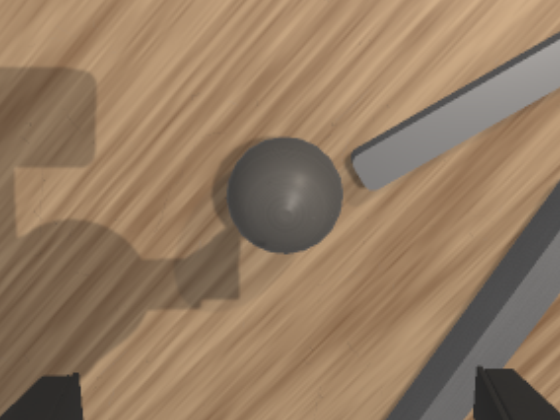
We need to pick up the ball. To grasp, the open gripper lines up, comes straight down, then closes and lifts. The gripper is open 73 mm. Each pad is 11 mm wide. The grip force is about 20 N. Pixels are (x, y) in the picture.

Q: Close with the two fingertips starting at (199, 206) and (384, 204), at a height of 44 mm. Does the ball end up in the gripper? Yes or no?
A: No
